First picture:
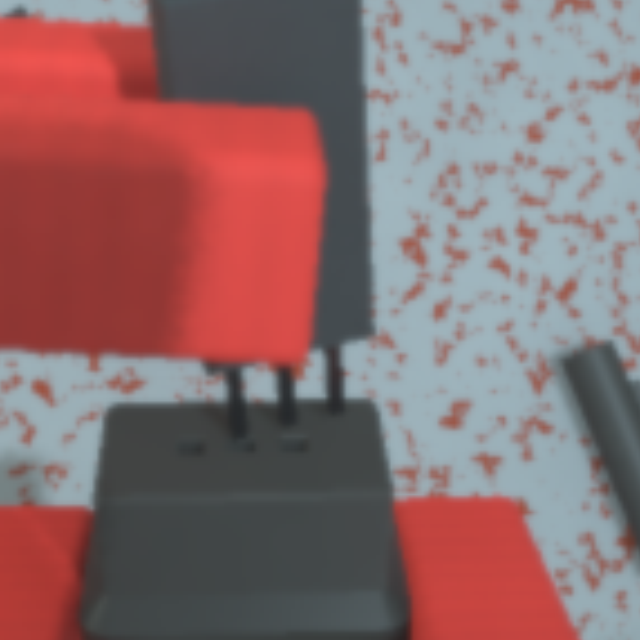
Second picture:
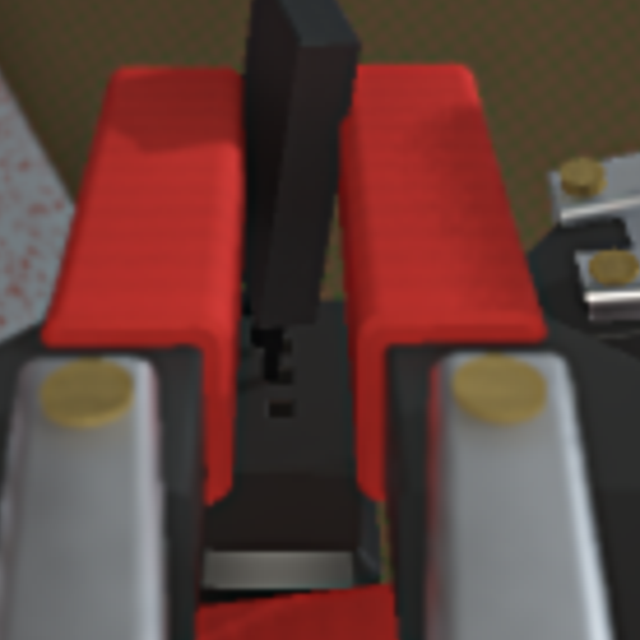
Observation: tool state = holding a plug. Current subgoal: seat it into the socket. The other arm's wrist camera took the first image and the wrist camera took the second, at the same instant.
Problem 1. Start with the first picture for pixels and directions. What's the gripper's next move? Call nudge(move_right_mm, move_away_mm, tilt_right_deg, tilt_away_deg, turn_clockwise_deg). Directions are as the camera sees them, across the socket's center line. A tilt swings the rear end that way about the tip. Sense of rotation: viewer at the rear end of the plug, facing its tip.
nudge(-3.2, -1.9, 4, 6, 16)
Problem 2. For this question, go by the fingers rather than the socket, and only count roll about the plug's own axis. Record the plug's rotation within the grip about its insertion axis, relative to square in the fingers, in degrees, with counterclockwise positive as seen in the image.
+15°
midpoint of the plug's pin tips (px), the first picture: (288, 422)
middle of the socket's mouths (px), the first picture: (242, 444)
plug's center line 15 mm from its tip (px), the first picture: (272, 233)
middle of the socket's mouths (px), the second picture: (280, 376)
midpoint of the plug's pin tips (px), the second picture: (257, 342)
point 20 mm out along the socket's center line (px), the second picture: (282, 156)
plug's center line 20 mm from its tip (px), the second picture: (287, 137)
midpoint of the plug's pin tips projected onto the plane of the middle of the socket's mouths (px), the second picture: (257, 348)
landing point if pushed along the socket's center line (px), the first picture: (288, 429)
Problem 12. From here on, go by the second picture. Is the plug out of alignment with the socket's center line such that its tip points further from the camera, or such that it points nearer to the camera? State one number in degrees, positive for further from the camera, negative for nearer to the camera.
4
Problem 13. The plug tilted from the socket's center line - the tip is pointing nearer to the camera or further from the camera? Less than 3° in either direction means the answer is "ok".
further
